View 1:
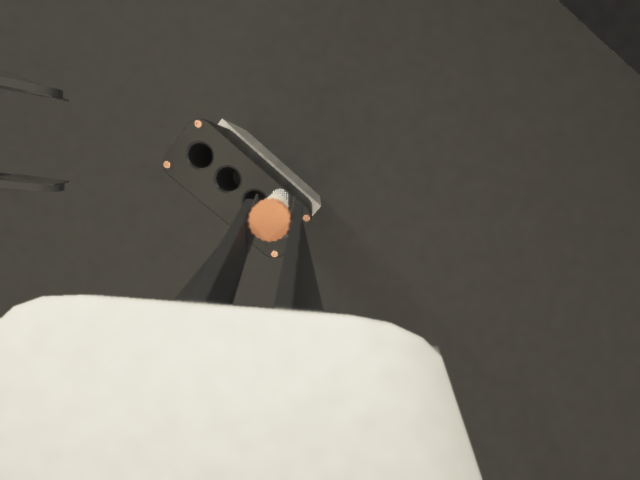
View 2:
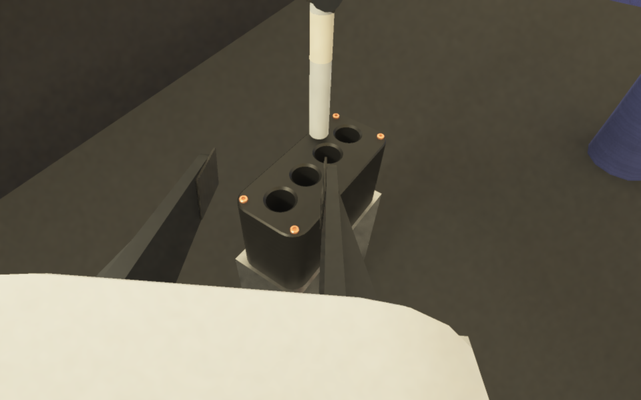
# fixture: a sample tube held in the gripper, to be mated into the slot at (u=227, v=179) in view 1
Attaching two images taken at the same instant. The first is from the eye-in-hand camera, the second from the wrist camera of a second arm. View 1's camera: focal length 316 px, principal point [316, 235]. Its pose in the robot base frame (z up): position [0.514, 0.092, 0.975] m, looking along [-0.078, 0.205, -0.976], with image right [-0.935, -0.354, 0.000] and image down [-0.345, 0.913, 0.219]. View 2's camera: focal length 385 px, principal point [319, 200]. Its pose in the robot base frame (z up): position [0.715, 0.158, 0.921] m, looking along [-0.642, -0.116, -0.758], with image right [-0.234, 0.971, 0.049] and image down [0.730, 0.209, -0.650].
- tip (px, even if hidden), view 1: [280, 197]
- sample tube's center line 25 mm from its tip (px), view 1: [278, 201]
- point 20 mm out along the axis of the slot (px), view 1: [218, 181]
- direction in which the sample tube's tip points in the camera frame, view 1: [-0.07, -0.20, 0.98]
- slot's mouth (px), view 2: [305, 174]
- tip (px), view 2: [318, 134]
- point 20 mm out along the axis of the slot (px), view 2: [306, 148]
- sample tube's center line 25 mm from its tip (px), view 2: [319, 98]
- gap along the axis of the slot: 0.6 mm
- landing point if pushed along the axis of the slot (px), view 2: [318, 134]
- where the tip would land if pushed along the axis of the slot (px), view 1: [280, 197]
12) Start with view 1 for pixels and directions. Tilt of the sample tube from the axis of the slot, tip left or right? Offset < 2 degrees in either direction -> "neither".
left
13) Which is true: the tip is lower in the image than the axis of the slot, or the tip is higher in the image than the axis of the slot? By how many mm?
lower, 11.9 mm
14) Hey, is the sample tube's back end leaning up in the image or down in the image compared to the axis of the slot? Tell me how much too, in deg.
up, 1 degree
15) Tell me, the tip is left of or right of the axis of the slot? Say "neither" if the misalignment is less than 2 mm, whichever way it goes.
right
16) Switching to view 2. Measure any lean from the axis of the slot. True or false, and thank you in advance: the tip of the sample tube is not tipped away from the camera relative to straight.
True
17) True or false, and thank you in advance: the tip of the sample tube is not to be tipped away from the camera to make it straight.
False
